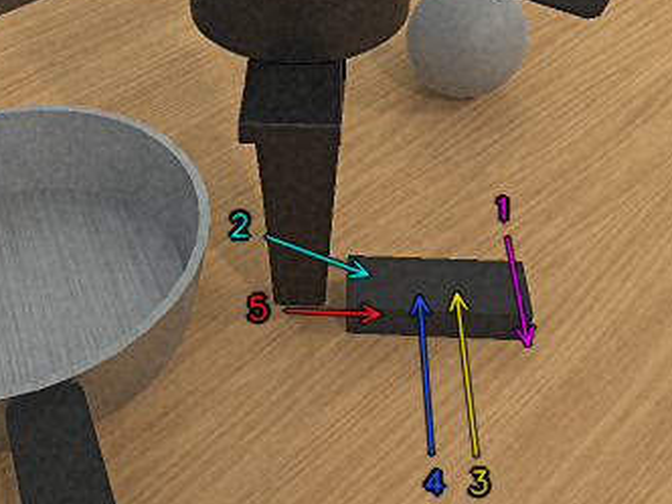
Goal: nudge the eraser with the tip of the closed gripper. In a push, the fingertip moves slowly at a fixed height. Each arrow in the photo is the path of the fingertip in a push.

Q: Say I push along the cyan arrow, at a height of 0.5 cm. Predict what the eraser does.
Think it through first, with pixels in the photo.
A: The push goes from [266, 236] to [367, 274].
In the photo, it goes mostly right.
The center of mass is at [435, 296]. Projected to the push's height, it's at [434, 300].
The push's line passes through the center of mass.
Pushing right, through the center of mass, slides it with almost no turn.
Answer: It slides along with almost no turn.
